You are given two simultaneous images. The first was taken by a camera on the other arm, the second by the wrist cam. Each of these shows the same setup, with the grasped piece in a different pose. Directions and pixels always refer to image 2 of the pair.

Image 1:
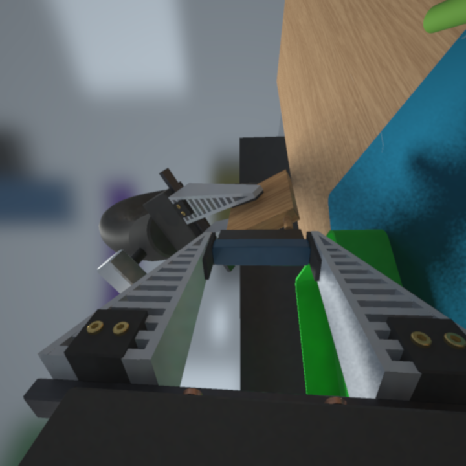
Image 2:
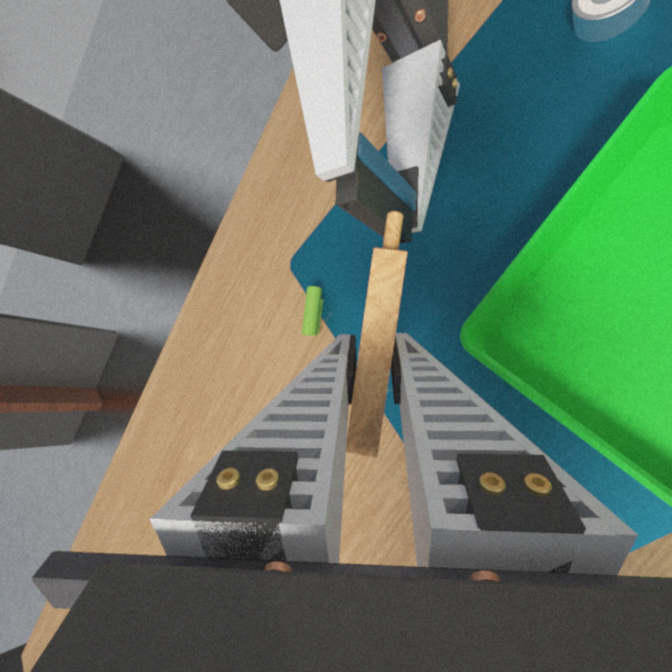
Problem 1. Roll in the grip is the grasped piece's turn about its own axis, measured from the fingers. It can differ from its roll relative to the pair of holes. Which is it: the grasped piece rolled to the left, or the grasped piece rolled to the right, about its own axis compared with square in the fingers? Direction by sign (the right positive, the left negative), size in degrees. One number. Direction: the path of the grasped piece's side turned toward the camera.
-0.5

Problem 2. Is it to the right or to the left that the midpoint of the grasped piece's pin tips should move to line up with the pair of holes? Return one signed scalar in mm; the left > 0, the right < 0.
6.0

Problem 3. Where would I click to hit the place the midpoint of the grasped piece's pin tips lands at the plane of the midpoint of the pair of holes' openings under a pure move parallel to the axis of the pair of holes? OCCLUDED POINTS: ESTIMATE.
[392, 222]

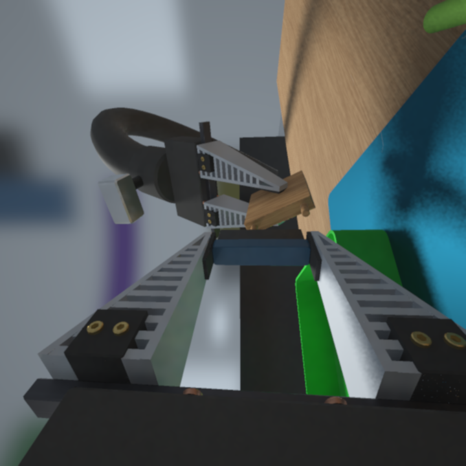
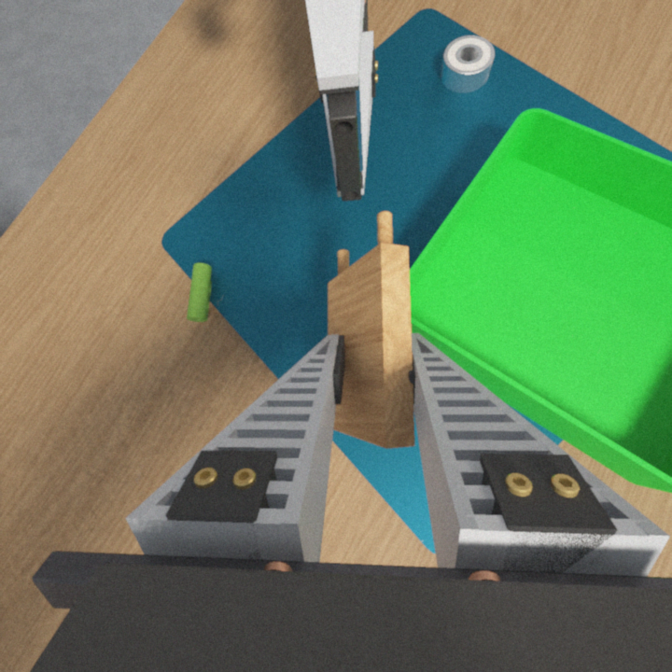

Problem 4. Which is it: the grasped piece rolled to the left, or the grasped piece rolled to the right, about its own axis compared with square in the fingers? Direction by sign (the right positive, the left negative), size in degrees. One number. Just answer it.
26.6

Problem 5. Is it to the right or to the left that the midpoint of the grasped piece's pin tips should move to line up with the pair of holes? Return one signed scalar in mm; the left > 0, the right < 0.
4.2

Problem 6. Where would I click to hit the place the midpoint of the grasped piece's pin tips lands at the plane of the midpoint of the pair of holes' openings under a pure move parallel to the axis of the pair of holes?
[359, 185]
